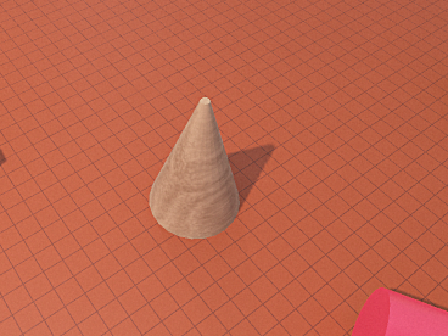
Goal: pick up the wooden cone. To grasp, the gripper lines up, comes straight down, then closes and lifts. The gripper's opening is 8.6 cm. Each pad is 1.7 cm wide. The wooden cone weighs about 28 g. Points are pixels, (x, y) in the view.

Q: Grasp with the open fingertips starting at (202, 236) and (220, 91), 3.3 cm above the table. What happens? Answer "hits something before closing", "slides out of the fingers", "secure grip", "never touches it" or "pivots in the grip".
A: secure grip
